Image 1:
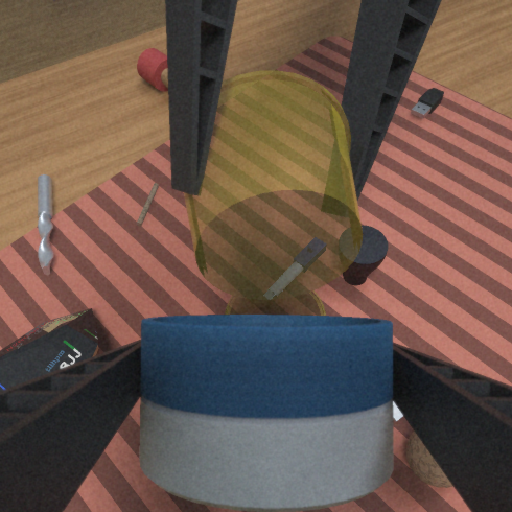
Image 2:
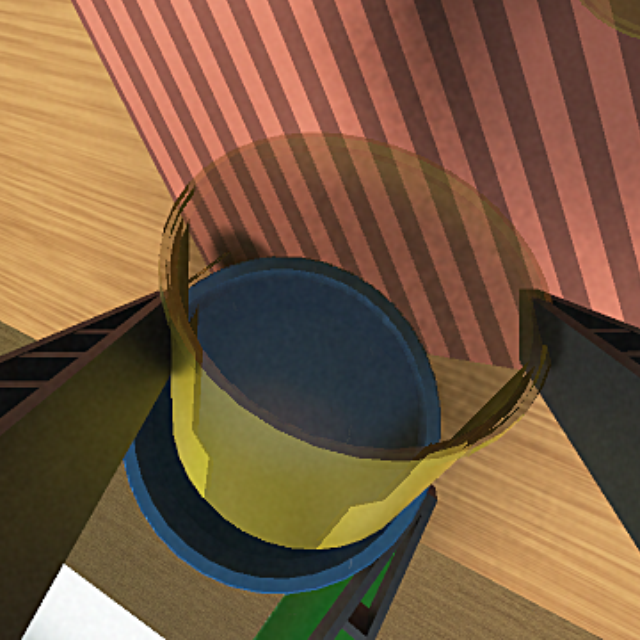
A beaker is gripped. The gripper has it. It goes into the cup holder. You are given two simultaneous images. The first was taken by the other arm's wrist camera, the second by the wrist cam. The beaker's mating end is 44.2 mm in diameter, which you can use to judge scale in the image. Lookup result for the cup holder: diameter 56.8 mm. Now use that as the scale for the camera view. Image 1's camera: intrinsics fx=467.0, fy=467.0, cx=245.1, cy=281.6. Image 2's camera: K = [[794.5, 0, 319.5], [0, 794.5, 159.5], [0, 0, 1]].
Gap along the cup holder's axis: 17.4 mm
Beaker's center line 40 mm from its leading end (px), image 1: (261, 155)
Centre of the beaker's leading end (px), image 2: (302, 415)
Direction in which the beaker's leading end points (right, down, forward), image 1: [0.09, 0.80, -0.59]
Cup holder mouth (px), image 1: (265, 319)
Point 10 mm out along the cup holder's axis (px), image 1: (265, 279)
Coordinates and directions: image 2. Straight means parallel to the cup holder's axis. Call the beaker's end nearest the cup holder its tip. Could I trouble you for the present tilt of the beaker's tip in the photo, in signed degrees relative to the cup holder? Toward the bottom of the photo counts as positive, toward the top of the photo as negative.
+31°
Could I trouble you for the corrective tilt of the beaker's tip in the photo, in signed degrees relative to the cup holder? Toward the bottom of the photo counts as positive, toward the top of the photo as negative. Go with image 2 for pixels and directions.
-31°
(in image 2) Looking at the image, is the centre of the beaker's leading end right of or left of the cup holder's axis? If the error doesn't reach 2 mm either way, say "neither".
Right
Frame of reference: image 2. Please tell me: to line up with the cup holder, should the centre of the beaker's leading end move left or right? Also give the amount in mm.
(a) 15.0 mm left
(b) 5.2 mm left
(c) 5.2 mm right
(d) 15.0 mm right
b
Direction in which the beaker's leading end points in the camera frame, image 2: [-0.22, 0.72, 0.66]
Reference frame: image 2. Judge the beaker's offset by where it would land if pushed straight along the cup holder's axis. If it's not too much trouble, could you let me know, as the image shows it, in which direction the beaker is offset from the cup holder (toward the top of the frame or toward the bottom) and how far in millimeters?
Toward the top of the frame, 1.0 mm
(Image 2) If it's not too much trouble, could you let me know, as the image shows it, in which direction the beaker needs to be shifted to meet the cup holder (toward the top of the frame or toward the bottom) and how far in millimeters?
Toward the bottom of the frame, 1.0 mm
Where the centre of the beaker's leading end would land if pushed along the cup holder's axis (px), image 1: (279, 318)
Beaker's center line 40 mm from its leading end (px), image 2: (362, 270)
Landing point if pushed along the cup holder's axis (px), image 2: (306, 411)
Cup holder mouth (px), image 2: (279, 416)
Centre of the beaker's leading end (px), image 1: (279, 252)
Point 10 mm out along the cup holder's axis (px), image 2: (275, 419)
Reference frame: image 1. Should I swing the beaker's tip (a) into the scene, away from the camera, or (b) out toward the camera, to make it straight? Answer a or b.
a
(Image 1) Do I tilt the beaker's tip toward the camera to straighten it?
No.
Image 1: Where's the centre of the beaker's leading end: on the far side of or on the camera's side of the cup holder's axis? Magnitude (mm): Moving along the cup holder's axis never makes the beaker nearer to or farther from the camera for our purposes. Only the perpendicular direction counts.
Far side, 4.0 mm
